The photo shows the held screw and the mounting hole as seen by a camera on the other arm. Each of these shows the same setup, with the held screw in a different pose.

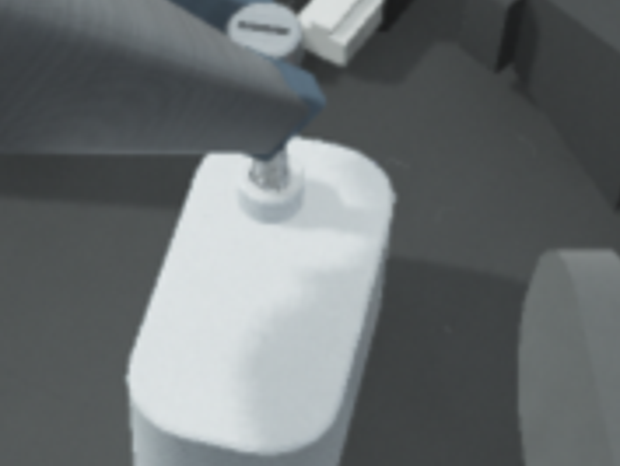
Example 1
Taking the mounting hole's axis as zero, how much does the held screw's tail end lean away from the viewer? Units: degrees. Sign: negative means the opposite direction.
-2
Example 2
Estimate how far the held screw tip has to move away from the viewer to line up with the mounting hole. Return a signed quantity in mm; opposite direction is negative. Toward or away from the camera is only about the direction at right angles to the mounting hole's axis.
1.7
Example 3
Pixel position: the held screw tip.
(271, 177)
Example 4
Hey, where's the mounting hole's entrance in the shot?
(271, 174)

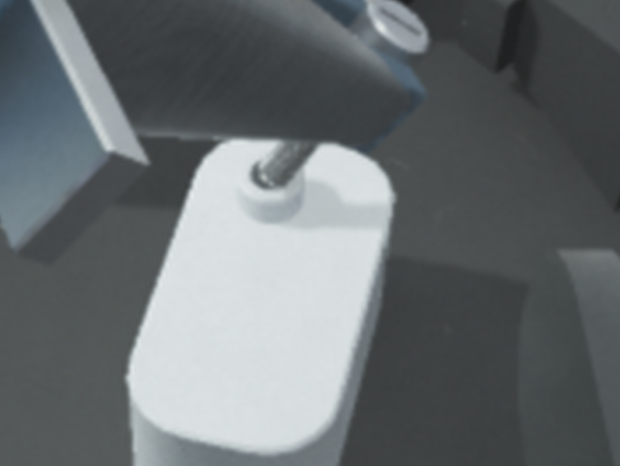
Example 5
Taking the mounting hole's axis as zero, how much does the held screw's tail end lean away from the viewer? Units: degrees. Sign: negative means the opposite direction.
12
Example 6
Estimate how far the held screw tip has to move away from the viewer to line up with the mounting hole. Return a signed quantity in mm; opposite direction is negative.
1.8
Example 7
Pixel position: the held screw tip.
(272, 176)
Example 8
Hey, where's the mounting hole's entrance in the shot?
(271, 174)
